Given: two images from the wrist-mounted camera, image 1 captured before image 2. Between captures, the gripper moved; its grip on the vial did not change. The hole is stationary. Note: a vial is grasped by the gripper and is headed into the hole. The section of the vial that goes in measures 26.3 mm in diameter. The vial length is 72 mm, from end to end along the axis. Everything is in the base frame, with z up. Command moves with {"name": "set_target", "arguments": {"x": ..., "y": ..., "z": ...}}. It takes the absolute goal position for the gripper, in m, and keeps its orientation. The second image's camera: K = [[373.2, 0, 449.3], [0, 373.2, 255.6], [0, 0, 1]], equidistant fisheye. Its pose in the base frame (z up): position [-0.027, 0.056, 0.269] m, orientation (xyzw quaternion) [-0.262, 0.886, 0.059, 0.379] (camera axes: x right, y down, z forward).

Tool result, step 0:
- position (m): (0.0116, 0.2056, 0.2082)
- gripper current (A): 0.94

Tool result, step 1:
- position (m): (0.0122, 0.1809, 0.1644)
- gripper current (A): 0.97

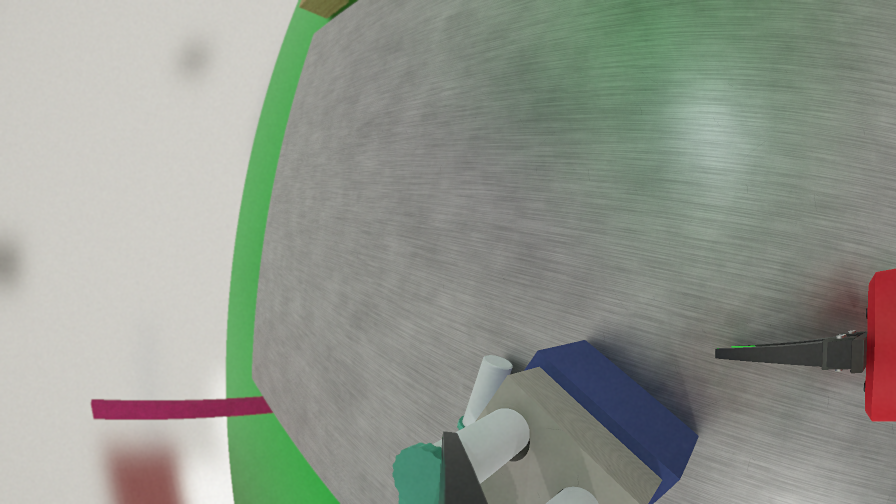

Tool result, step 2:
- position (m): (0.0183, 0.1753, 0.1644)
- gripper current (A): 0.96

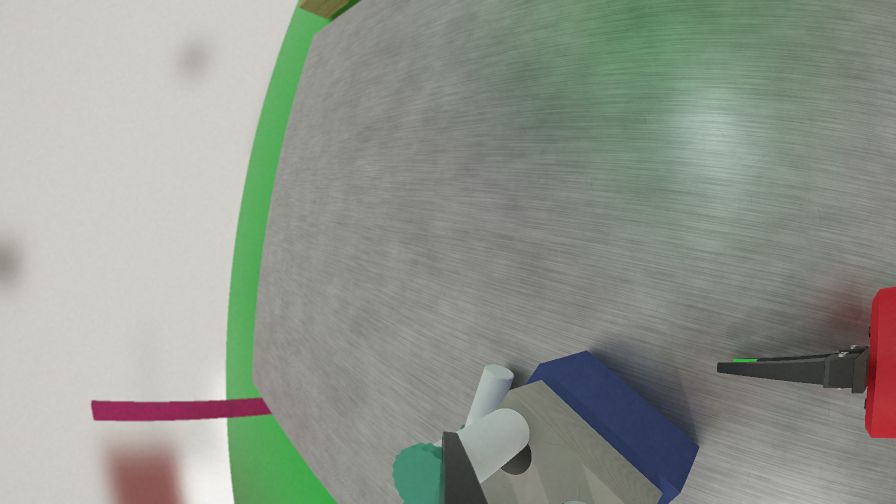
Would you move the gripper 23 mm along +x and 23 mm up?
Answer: {"name": "set_target", "arguments": {"x": 0.0413, "y": 0.1753, "z": 0.1874}}

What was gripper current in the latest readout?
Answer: 0.96 A

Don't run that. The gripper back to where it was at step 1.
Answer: {"name": "set_target", "arguments": {"x": 0.0122, "y": 0.1809, "z": 0.1644}}
